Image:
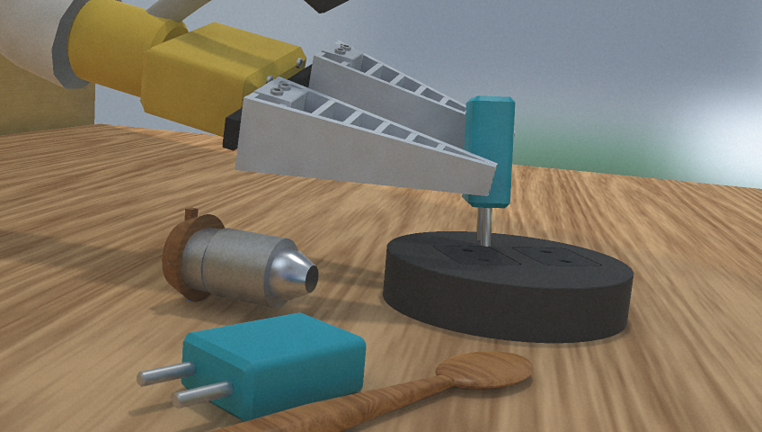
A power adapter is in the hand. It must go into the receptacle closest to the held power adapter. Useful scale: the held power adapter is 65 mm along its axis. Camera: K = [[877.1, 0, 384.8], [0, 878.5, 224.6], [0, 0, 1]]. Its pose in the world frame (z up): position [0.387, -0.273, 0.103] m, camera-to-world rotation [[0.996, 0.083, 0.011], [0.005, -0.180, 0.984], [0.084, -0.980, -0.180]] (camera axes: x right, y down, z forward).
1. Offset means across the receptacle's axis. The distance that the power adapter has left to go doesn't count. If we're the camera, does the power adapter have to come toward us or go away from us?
toward us
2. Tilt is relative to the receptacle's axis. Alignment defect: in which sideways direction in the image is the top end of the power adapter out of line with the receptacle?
Left
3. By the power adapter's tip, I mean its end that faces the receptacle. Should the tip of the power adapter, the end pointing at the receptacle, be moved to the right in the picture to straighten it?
No
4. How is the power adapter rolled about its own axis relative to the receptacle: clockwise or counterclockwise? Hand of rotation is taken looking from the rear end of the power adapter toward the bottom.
Clockwise
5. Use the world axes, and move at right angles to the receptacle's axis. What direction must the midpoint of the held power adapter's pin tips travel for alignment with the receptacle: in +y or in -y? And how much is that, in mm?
-y, 3.0 mm
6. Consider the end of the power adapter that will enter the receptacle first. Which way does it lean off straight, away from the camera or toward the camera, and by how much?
Toward the camera, 4°
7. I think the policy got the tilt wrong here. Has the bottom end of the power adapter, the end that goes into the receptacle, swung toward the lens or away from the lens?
toward
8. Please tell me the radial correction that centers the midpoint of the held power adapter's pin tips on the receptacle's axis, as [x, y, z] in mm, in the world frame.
[-3.2, -3.0, 0.0]
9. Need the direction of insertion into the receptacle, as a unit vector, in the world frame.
[0.00, 0.00, -1.00]
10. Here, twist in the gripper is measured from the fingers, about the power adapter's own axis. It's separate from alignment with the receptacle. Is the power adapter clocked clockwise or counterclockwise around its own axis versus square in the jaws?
Counterclockwise
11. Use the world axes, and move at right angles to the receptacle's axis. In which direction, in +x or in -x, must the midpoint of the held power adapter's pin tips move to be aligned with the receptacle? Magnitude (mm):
-x, 3.2 mm
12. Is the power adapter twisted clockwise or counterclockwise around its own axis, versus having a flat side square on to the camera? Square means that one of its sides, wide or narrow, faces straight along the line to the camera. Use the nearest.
Counterclockwise
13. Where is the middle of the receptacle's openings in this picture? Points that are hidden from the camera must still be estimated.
(475, 255)
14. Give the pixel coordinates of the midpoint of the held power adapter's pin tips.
(483, 244)
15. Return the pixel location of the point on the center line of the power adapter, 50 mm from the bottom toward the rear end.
(488, 132)
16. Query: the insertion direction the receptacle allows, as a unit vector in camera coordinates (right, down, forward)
[-0.08, 0.98, 0.18]
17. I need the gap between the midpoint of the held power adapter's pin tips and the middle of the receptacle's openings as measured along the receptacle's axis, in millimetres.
4.7 mm
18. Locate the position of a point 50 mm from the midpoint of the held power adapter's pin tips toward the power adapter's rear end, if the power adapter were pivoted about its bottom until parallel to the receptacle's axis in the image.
(494, 133)
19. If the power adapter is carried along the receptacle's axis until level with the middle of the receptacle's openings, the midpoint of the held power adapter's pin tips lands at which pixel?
(482, 254)
